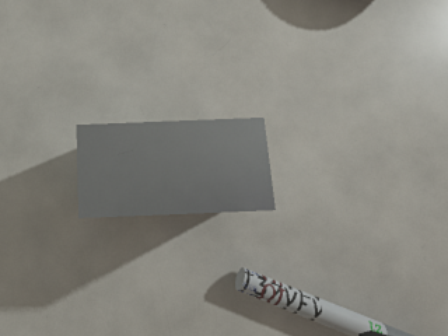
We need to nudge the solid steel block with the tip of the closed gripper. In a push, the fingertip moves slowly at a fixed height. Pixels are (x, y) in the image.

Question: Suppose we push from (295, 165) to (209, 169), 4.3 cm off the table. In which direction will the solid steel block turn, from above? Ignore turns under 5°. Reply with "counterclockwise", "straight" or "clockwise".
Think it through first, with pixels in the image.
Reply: In the image, it goes mostly left.
The center of mass is at (163, 172).
The push's line passes through the center of mass.
Pushing left, through the center of mass, slides it with almost no turn.
Answer: straight
